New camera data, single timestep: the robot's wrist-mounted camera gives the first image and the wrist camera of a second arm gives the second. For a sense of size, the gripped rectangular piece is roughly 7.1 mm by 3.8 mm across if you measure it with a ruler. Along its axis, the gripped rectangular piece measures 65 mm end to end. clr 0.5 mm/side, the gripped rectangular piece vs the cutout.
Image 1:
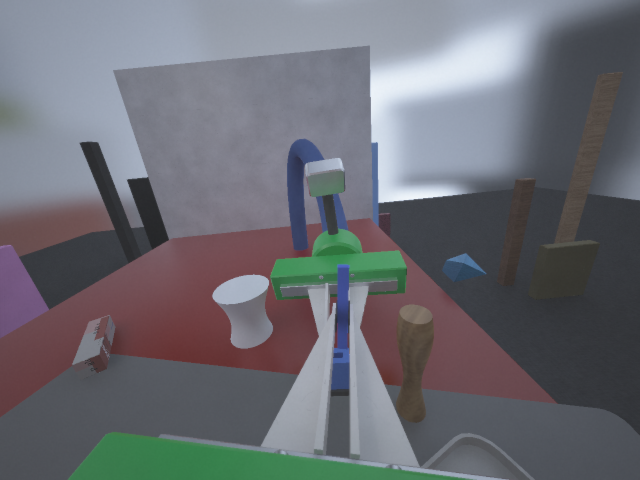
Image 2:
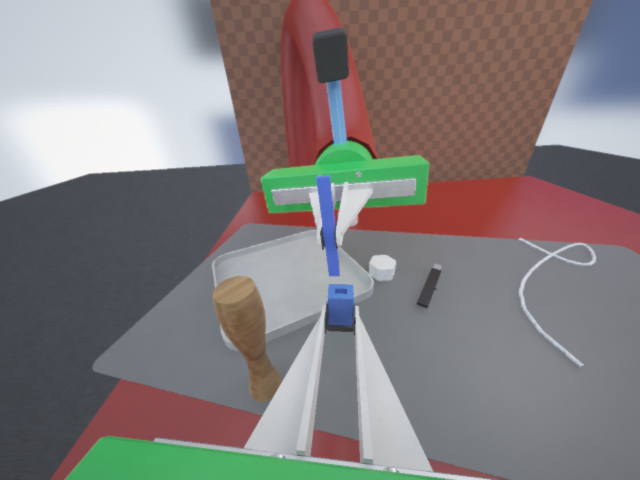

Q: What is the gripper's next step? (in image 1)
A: Tilt the gripped rectangular piece's back end 5° to the left and 2° further from the camera, pivoting on its tip. Turn it 4° anticlockwise, as seen from its back end. Move the gripped rectangular piece 4.1 mm to the left and 3.6 mm further from the camera. Then guide it straight in.

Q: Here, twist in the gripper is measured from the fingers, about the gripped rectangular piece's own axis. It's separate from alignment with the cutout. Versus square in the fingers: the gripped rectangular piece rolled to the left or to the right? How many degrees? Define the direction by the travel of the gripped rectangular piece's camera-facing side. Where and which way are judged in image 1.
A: Unclear from this view: probably between 21° left and 10° right. I'd look again from closer, or from another side.
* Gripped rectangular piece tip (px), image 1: (342, 346)
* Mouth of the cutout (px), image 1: (337, 355)
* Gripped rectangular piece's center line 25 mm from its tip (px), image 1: (342, 318)
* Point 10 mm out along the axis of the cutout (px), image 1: (336, 344)
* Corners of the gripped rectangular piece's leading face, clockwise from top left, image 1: (337, 344), (347, 345), (347, 349), (337, 348)
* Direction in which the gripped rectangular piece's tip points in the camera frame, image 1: [0.03, 0.93, 0.37]
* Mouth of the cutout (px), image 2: (340, 291)
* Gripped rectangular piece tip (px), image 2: (334, 274)
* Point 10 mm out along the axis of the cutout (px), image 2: (341, 279)
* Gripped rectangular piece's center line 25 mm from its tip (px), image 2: (330, 242)
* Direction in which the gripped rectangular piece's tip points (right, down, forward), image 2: [0.12, 0.87, 0.48]
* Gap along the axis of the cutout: 11.1 mm
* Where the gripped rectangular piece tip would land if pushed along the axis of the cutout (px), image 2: (334, 287)
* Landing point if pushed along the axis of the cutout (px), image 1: (343, 358)

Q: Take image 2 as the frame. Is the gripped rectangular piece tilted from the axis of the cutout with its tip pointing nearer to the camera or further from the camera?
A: Nearer

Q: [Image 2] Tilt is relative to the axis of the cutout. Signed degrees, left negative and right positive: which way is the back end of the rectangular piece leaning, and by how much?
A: -5°

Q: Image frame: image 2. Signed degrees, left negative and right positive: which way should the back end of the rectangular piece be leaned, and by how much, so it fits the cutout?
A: +5°
